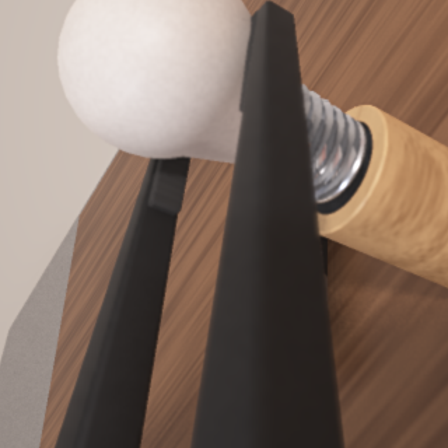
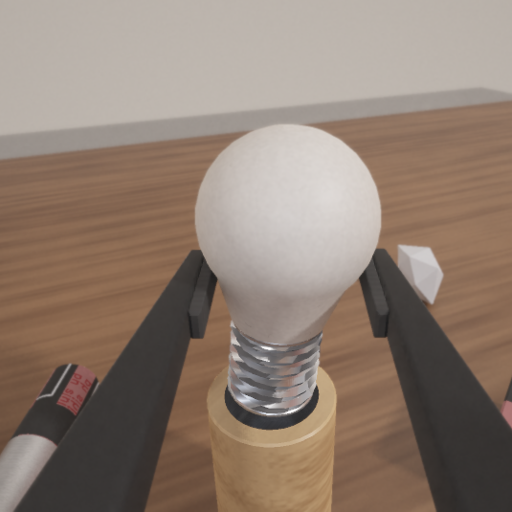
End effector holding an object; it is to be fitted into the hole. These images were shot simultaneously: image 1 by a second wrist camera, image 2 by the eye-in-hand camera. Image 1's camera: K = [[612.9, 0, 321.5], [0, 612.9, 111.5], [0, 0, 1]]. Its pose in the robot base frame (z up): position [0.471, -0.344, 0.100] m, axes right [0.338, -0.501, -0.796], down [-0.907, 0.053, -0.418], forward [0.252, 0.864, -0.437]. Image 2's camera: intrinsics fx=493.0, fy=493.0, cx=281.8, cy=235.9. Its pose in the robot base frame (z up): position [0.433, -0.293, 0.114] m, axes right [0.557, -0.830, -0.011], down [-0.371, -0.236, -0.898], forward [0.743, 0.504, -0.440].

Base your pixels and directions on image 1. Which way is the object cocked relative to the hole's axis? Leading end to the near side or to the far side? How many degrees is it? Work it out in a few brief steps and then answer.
If it were straight, the object would be seen about 61° from end-on
It's seen about 57° from end-on
Its rear end leans 61 - 57 = 4° to the near side, so its leading end points to the far side
So: far side, 4°
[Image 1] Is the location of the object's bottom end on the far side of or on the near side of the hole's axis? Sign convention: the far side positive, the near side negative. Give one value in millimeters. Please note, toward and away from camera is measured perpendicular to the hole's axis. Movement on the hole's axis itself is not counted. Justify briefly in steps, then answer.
Image 1: leading end at (335, 161), hole at (339, 166)
Image 2: leading end at (271, 385), hole at (271, 392)
Let g be the gap along the axis, d the offset away from image 1's camera, and s the offset downward in image 1
s ≈ -0.5 mm
In image 1 it looks 1.1 mm out along the axis: 0.87 g + 0.49 d = 1.1
In image 2 it looks -0.1 mm across the axis (right is positive): -0.67 d - 0.75 s = -0.1
Solving: g = 0.9 mm, d = 0.7 mm
So: 0.7
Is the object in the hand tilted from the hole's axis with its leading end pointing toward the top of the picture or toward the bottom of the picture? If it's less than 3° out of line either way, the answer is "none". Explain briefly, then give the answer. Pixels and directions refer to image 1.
Leading end at (335, 161)
50 mm back along its center line: (74, 7)
If it were straight, that would be at (60, 27)
The difference has a component of 23.4 px toward the top of the picture
At about 7.1 px/mm, that's 23.4 / 7.1 = 3.3 mm
Its rear end leans asin(3.3 / 50) = 4° that way, so its leading end points toward the bottom of the picture
So: down
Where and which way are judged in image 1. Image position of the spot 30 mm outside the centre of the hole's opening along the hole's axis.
(190, 94)
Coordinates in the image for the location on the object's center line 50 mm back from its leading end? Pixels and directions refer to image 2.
(296, 129)
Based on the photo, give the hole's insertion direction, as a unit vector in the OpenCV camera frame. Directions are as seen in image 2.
[0.01, 0.90, 0.44]
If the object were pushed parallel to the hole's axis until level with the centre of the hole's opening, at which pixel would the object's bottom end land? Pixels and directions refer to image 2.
(271, 389)
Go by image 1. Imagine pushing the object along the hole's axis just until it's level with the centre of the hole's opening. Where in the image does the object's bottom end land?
(339, 163)
